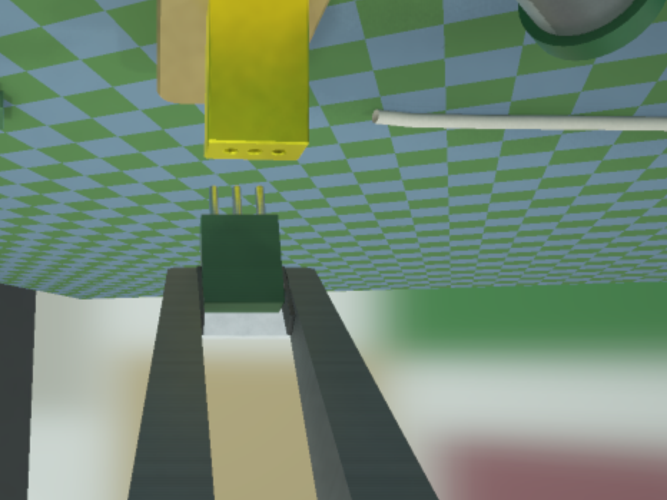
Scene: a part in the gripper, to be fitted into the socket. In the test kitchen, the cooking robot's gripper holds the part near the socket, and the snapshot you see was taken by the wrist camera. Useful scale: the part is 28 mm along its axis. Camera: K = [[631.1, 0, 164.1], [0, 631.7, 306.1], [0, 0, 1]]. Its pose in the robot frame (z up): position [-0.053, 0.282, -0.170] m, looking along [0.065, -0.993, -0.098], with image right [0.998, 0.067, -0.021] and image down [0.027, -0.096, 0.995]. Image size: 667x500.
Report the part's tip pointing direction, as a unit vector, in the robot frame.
[0.00, -0.28, -0.96]
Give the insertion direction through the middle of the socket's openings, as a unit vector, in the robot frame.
[0.00, 0.00, -1.00]
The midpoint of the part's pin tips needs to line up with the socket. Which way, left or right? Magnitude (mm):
right, 3.9 mm
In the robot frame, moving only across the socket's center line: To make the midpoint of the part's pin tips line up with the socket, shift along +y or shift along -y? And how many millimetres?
+y, 6.6 mm
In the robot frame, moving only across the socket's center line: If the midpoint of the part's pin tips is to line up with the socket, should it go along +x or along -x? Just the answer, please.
+x
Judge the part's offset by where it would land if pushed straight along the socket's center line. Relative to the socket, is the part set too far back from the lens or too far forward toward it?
Too far back from the lens, 6.0 mm.
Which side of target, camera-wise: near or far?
Far.
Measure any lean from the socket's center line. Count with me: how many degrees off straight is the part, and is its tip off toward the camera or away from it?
16 degrees, away from the camera.
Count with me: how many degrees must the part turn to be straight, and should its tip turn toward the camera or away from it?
16 degrees, toward the camera.
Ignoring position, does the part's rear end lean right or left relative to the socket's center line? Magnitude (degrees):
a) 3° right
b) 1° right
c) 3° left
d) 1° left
a
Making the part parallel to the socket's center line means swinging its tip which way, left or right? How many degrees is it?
right, 3°
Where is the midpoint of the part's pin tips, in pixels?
(236, 188)
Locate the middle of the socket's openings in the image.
(254, 151)
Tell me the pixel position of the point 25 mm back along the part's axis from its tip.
(241, 292)
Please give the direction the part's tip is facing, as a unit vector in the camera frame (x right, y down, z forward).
[0.00, -0.93, 0.37]
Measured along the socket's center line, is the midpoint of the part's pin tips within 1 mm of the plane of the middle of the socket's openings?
no
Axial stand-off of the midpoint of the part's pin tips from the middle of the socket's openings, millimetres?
6.0 mm
